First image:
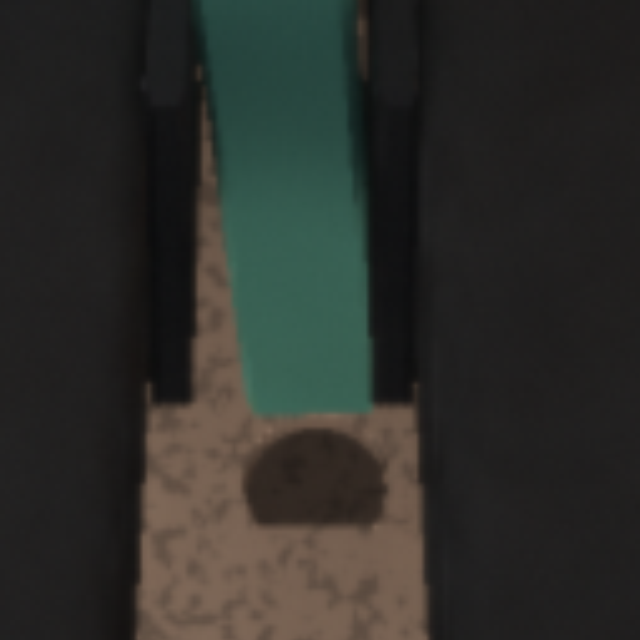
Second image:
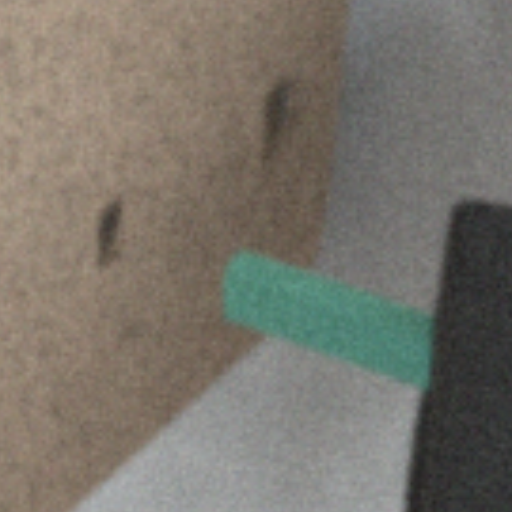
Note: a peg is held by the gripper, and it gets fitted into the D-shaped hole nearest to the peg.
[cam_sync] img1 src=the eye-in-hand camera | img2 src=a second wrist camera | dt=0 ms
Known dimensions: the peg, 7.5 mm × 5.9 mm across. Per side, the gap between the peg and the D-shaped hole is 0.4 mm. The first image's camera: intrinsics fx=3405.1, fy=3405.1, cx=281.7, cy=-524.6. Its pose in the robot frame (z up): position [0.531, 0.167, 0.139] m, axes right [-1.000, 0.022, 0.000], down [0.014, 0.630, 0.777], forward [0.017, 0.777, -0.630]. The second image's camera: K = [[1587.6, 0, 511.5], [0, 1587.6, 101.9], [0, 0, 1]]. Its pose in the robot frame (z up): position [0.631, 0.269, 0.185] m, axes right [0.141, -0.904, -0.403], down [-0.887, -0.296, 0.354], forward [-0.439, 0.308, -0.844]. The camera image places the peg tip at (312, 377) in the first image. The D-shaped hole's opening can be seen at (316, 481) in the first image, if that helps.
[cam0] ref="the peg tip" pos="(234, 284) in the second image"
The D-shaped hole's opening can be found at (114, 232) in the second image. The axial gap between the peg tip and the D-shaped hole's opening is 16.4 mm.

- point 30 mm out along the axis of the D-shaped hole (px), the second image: (348, 323)
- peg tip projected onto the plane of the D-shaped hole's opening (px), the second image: (109, 235)
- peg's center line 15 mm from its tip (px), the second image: (357, 327)

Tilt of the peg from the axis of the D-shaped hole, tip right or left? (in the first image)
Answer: right

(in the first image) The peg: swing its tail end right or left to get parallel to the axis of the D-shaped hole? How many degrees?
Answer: 2 degrees right
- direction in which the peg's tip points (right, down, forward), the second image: [-0.91, -0.26, 0.31]

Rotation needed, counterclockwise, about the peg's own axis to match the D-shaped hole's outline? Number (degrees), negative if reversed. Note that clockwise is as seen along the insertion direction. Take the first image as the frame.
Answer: 0
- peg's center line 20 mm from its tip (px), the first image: (294, 202)
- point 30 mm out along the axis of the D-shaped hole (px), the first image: (308, 249)
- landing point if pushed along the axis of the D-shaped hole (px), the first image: (316, 496)

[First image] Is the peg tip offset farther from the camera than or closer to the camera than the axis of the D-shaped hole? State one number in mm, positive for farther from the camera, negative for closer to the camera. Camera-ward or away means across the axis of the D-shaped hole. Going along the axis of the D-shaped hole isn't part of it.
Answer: -0.9

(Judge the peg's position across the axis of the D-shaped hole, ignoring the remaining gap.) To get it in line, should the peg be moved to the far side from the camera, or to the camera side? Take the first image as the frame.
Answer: To the far side from the camera, 0.9 mm.
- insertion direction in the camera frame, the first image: [0.02, 0.63, 0.78]

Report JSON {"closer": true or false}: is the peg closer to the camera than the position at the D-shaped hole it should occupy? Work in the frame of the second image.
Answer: {"closer": true}
